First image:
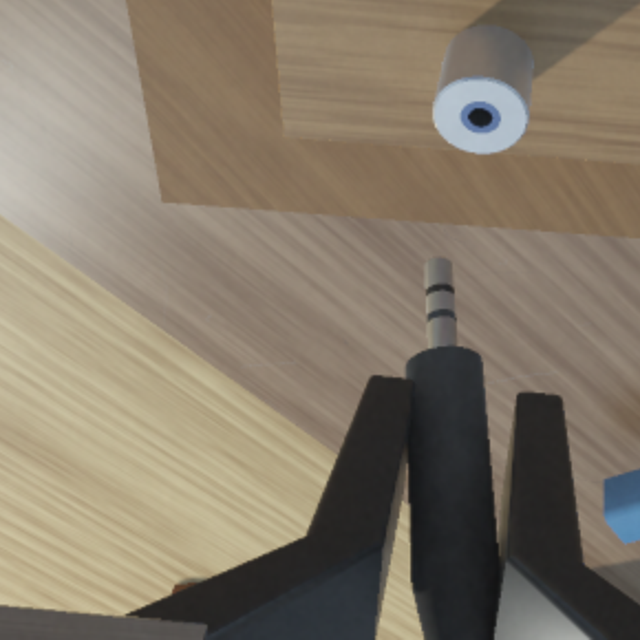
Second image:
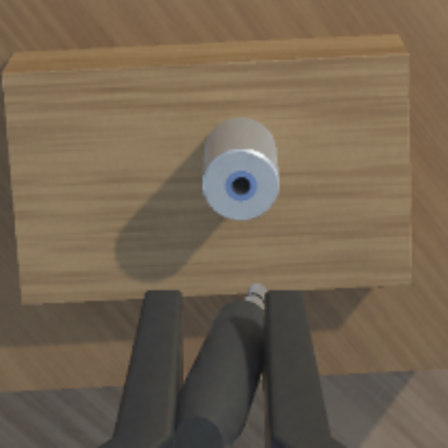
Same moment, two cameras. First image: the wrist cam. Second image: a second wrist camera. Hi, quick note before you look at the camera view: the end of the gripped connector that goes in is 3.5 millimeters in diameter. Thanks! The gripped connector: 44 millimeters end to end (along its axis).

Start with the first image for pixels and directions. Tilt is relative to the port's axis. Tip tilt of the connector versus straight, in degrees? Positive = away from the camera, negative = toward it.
-11°

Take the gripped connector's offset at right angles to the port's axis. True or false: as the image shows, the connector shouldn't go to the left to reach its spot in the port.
True

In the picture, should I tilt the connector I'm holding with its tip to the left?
No

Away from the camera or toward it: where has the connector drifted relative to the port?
Toward it
